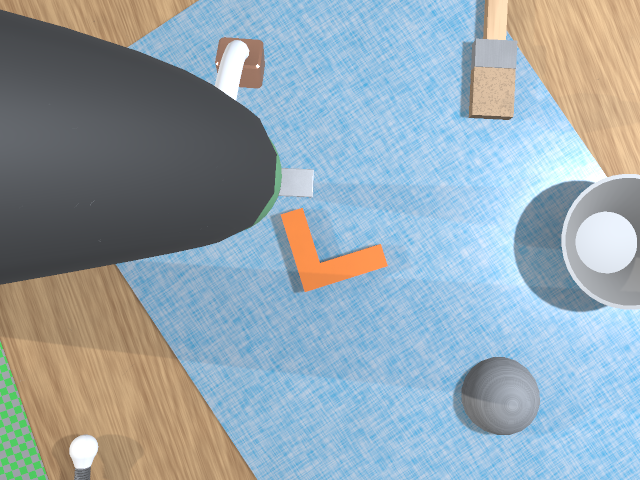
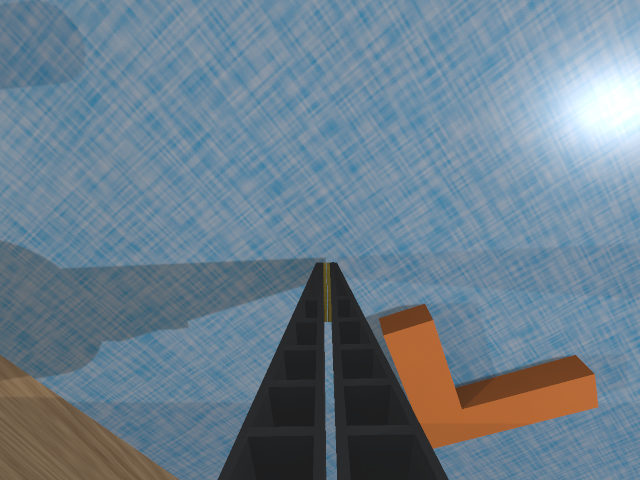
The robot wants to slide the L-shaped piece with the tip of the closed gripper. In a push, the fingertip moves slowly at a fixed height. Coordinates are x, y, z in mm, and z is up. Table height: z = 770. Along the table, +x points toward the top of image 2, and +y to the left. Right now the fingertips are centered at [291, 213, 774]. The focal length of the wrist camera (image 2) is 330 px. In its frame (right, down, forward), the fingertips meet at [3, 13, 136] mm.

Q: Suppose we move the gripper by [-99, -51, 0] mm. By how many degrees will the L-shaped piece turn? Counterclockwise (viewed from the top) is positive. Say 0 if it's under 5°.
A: 0

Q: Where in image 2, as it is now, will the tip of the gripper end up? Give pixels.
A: [422, 440]
